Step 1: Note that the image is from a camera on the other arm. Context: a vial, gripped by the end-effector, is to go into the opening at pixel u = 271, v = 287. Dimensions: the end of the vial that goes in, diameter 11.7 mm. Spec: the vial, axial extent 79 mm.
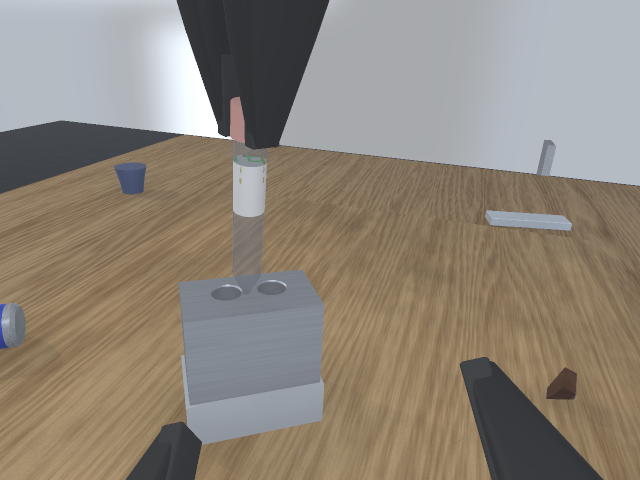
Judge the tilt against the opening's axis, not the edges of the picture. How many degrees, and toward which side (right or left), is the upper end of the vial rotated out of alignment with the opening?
2.4° to the right
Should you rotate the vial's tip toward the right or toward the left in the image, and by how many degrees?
Toward the right, 2.4°
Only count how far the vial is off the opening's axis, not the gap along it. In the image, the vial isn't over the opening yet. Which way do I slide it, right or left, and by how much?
Right, 11 mm
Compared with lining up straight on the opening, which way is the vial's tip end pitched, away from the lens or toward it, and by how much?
Away from the lens, 8.4°
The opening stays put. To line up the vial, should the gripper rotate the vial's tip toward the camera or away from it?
Rotate the tip 8.4° toward the camera.
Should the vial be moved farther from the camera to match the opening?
Yes
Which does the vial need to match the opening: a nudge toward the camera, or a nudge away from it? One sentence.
It needs a nudge away from the camera.
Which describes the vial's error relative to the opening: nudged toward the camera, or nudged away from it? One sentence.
It's nudged toward the camera.
